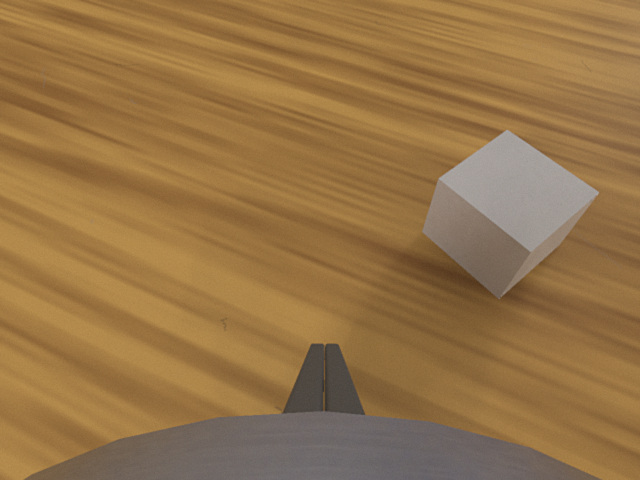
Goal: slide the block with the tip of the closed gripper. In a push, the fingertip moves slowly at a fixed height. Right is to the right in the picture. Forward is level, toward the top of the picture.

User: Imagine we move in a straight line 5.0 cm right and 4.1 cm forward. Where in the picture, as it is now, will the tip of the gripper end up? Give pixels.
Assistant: (489, 226)

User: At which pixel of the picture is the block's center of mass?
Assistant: (503, 213)

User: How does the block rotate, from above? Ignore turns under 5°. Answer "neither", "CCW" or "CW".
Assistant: neither

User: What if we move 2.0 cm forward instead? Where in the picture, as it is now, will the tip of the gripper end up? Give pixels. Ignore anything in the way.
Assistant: (324, 289)

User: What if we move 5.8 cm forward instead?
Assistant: (322, 182)

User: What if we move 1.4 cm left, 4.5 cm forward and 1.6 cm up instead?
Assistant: (273, 182)

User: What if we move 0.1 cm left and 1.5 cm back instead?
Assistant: (322, 422)
